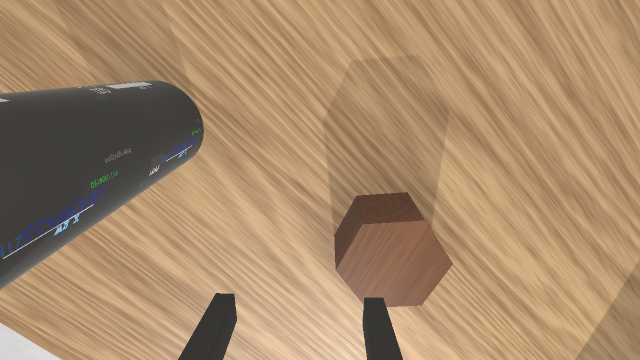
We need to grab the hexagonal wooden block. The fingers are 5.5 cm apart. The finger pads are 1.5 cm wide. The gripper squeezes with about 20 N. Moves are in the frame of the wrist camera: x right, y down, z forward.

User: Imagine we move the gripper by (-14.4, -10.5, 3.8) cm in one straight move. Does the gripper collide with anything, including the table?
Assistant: Yes.

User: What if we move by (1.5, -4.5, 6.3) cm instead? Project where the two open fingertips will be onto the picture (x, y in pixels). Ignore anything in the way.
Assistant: (286, 195) and (372, 197)

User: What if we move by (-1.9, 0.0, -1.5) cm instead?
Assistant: (176, 323) and (319, 327)

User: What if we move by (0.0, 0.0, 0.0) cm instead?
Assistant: (235, 307) and (363, 310)

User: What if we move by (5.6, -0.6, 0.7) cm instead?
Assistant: (363, 288) and (485, 291)
